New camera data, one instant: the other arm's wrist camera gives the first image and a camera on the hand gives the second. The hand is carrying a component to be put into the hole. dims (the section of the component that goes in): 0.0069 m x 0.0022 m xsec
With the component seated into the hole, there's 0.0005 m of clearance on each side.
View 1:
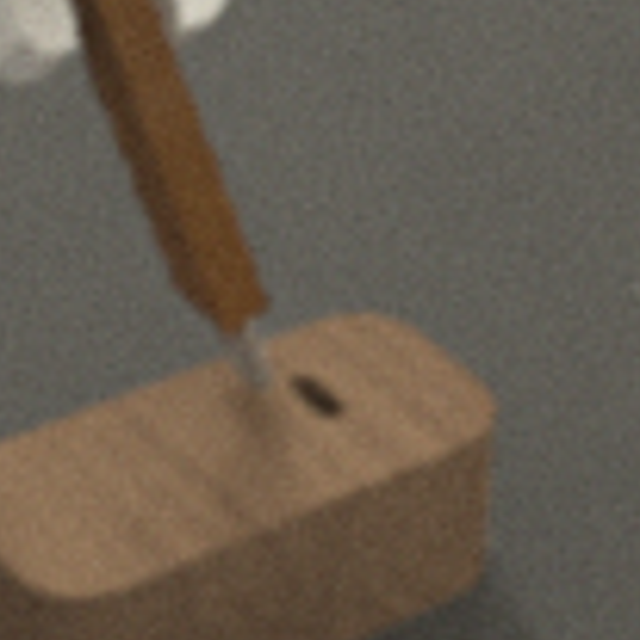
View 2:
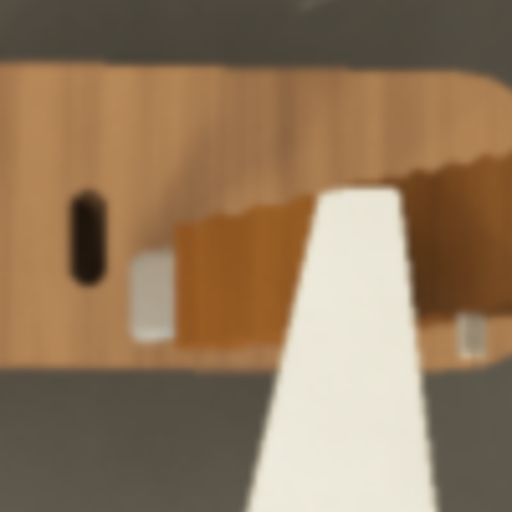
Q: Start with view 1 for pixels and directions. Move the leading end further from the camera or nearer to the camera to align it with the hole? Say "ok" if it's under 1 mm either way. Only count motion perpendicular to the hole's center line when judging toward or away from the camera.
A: nearer
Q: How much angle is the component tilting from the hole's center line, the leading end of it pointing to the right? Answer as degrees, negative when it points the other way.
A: +14.7
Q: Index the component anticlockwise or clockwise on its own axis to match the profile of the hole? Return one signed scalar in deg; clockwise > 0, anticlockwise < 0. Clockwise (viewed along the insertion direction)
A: -0.4
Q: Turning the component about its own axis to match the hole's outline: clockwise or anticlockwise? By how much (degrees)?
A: anticlockwise, 0.4 deg
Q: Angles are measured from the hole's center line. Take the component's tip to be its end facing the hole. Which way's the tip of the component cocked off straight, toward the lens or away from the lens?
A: Away
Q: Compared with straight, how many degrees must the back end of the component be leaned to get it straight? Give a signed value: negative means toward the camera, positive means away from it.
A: +13.5°
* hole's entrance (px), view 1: [314, 395]
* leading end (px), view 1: [251, 371]
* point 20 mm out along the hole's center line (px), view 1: [319, 224]
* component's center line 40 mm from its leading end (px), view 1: [139, 84]
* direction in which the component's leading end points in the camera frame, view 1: [0.26, 0.72, 0.64]
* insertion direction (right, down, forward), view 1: [0.00, 0.88, 0.48]
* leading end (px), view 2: [141, 298]
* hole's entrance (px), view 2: [88, 238]
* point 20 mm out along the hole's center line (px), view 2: [110, 219]
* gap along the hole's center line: 1.6 mm
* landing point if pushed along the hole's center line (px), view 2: [139, 298]
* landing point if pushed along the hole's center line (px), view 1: [251, 384]
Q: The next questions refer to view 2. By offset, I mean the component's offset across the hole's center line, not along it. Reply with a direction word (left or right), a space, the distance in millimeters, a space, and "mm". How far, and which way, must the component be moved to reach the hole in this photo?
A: left 4.1 mm
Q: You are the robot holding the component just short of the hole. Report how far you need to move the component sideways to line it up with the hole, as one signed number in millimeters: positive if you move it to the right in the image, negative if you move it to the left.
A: -4.1 mm
